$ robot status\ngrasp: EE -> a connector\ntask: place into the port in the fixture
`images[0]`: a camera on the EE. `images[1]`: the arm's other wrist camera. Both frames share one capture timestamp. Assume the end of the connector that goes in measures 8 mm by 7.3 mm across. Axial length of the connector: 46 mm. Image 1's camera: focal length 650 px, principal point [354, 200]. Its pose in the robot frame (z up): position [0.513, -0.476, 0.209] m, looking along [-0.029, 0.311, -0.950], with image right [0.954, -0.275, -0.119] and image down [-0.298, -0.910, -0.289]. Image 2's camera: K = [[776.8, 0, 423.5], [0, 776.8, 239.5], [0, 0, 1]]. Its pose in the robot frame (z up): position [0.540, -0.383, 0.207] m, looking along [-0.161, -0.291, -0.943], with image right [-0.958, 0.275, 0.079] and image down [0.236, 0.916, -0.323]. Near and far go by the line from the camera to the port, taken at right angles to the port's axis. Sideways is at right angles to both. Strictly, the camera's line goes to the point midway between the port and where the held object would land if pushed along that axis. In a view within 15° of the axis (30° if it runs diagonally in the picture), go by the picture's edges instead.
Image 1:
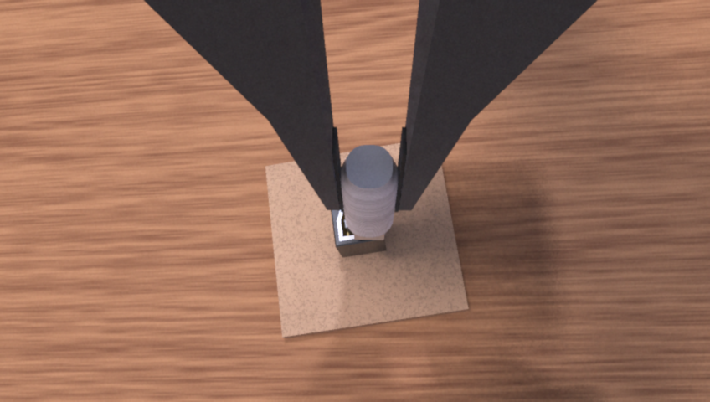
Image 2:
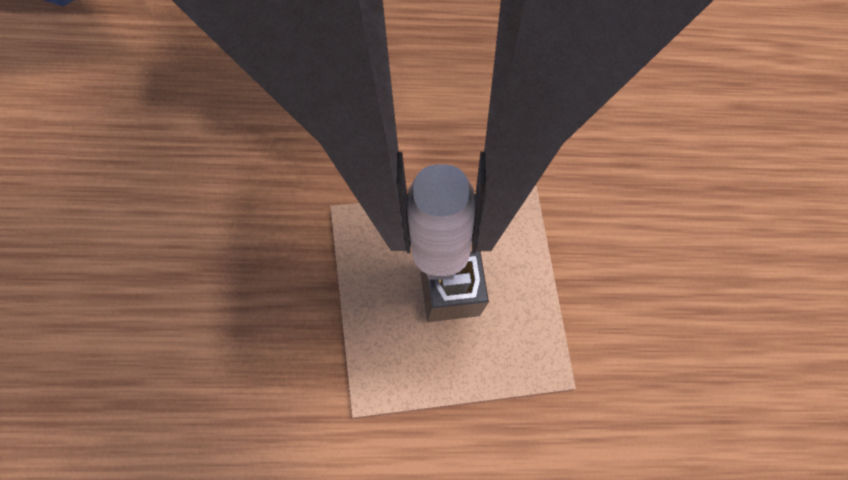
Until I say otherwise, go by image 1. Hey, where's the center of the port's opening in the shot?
[355, 221]

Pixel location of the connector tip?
[369, 226]

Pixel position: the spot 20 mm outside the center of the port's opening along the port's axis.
[346, 200]

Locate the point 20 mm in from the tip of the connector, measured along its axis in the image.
[369, 204]

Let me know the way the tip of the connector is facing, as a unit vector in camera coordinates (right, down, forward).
[0.02, 0.31, 0.95]

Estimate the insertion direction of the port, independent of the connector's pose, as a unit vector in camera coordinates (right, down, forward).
[0.12, 0.29, 0.95]

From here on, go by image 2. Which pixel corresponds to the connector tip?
[441, 264]

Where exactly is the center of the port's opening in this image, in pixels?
[457, 278]

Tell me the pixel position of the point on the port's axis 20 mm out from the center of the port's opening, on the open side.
[468, 251]

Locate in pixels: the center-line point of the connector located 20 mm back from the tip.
[441, 237]

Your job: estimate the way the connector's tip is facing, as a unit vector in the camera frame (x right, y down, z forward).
[0.02, 0.31, 0.95]

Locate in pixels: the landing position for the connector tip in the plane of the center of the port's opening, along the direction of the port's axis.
[439, 267]

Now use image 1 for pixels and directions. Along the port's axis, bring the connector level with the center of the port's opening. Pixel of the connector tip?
[370, 229]

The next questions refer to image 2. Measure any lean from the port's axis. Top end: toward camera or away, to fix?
away

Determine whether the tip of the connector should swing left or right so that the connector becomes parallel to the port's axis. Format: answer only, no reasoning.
left

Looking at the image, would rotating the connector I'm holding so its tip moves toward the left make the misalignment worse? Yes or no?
No

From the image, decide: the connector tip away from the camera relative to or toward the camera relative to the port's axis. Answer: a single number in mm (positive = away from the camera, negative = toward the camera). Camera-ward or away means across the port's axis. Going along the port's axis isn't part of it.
0.9

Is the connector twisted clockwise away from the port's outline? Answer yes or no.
Yes

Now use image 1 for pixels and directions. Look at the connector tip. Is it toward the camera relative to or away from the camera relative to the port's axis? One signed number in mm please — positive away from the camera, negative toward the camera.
-3.8
